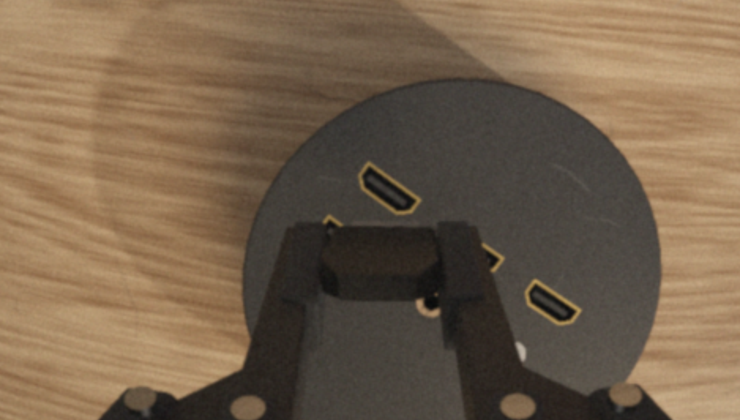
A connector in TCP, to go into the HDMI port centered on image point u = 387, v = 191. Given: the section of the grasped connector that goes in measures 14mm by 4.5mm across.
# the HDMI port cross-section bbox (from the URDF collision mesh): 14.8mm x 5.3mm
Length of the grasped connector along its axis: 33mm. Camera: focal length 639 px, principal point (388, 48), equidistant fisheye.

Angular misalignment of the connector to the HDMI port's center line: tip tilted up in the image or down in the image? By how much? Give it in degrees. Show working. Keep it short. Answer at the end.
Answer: Tip at (385, 231)
30 mm back along its center line: (378, 280)
If it were straight, that would be at (386, 264)
The difference has a component of 16.8 px down in the image
At about 5.54 px/mm, that's 16.8 / 5.54 = 3.0 mm
Its rear end leans asin(3.0 / 30) = 6° that way, so its tip points up in the image
Answer: up, 6 deg

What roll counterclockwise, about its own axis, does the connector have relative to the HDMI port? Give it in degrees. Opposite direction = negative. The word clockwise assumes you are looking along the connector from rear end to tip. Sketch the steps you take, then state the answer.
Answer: Across its tip, its midline runs from (353, 230) to (418, 231)
Matched to the HDMI port, that would run from (359, 212) to (411, 249)
So it's rolled about 37° counterclockwise
Answer: 37

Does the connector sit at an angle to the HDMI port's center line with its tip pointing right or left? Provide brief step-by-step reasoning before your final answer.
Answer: Tip at (385, 231)
30 mm back along its center line: (378, 280)
If it were straight, that would be at (386, 264)
The difference has a component of 8.4 px left
At about 5.84 px/mm, that's 8.4 / 5.84 = 1.4 mm
Its rear end leans asin(1.4 / 30) = 3° that way, so its tip points right
Answer: right

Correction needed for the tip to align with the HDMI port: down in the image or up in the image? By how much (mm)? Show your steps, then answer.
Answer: Tip at (385, 231), HDMI port at (387, 191)
Gap along the axis ≈ 17.7 mm
Pushed straight in, it lands at (385, 217)
Its miss has a component of 25.8 px down in the image
Scale that way ≈ 4.02 px/mm
Offset = 25.8 / 4.02 = 6.4 mm
Answer: up, 6.4 mm
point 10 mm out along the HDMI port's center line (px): (387, 197)
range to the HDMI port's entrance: 15.7 cm
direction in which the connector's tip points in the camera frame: [0.04, -0.01, 1.00]
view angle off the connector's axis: 17 deg
